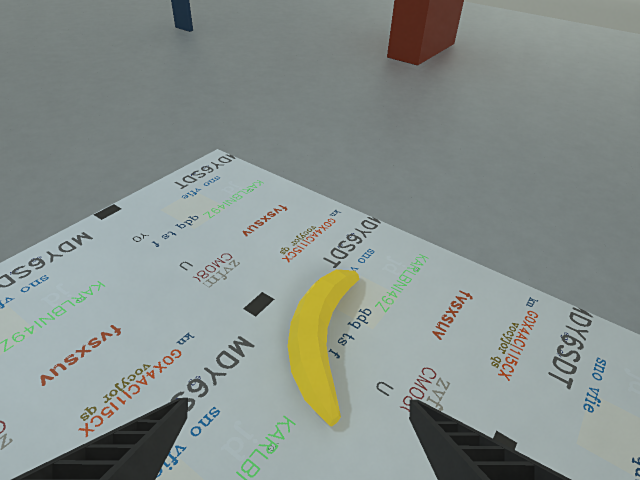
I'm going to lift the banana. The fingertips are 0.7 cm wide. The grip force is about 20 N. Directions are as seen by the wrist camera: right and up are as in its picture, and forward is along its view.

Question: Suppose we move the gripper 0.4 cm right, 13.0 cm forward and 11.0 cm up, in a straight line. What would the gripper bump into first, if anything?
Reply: Nothing

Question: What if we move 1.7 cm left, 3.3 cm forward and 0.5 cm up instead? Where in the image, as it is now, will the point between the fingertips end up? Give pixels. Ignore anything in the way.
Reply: (263, 368)

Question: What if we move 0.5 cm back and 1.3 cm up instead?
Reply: (298, 374)
